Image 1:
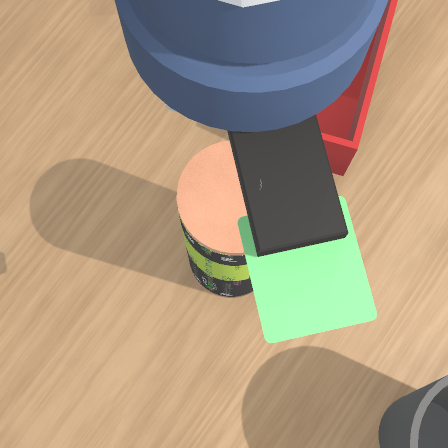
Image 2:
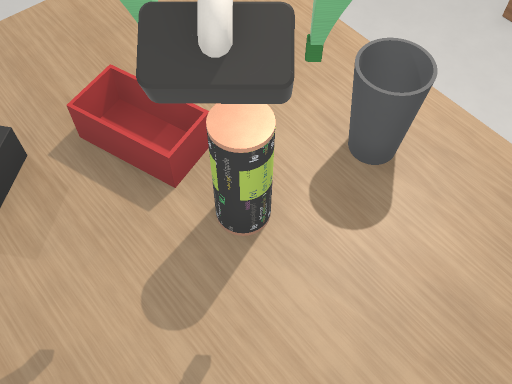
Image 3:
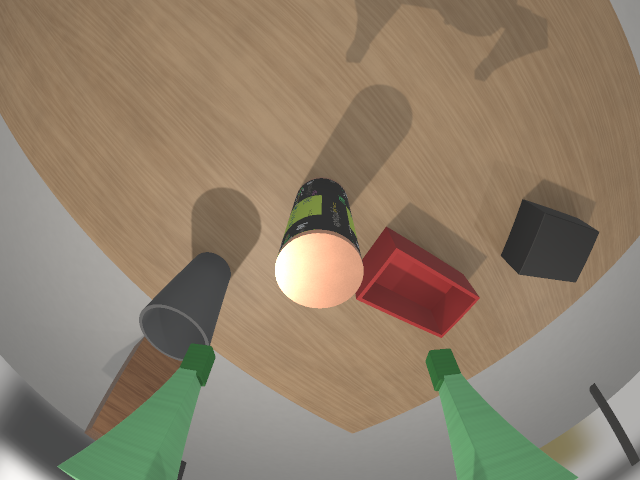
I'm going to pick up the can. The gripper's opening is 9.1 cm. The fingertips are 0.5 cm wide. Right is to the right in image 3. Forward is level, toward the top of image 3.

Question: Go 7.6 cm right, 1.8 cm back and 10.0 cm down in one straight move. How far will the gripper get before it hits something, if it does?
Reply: About 8.4 cm
